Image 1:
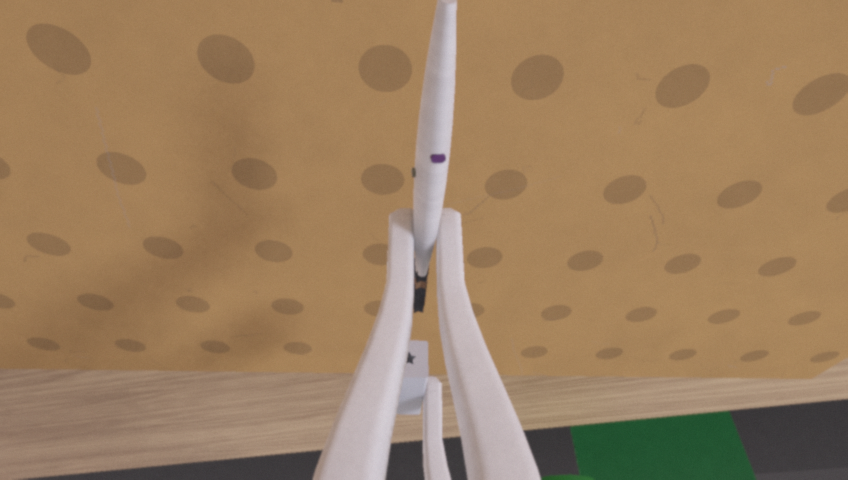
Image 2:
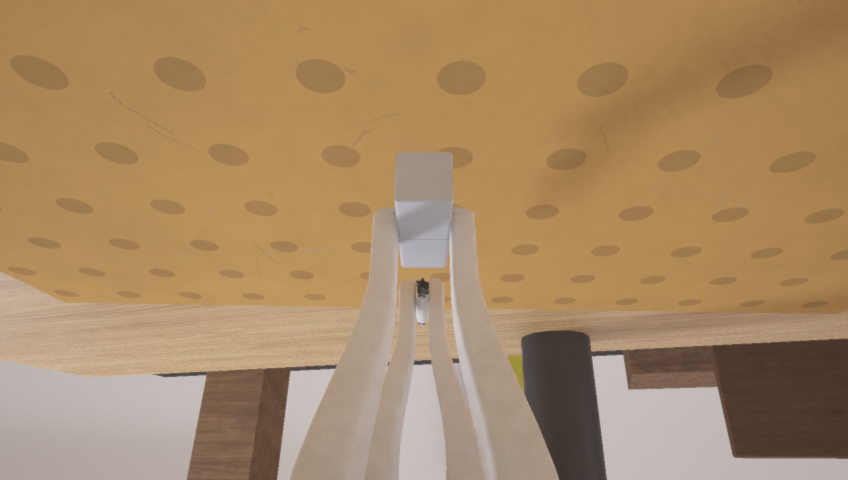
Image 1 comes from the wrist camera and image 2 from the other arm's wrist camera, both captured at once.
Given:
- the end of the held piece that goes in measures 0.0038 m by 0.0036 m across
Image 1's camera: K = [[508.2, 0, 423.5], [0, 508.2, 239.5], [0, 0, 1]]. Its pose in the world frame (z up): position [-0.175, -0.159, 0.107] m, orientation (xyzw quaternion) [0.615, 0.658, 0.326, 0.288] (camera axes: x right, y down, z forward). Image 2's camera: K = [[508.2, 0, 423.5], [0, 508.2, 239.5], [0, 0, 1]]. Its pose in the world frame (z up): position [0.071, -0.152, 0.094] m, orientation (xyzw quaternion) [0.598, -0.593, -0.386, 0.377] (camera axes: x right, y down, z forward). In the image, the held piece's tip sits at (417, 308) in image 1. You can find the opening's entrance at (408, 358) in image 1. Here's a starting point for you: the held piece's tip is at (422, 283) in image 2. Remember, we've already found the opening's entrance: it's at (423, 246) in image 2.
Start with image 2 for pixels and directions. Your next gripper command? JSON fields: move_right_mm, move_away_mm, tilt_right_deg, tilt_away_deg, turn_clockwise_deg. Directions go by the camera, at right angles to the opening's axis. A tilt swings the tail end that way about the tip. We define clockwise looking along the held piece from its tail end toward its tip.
{"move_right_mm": 0.5, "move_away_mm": -0.9, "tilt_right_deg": -1, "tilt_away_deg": -9, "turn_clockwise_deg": 8}
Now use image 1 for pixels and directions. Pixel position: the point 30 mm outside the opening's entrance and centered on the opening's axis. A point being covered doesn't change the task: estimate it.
(415, 305)
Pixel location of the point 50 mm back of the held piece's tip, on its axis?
(434, 127)
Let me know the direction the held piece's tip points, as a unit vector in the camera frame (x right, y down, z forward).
[-0.07, 0.72, 0.69]
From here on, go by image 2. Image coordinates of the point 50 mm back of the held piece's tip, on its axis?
(423, 311)
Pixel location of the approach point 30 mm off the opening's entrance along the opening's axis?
(423, 289)
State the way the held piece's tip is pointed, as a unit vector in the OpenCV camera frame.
[-0.01, -0.30, -0.95]
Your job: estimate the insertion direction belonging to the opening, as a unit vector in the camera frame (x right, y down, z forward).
[0.00, -0.44, -0.90]
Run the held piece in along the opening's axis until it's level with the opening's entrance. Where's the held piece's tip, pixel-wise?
(421, 243)
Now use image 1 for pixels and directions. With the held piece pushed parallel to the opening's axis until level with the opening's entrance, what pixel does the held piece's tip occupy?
(410, 355)
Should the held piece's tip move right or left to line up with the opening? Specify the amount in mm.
0 mm
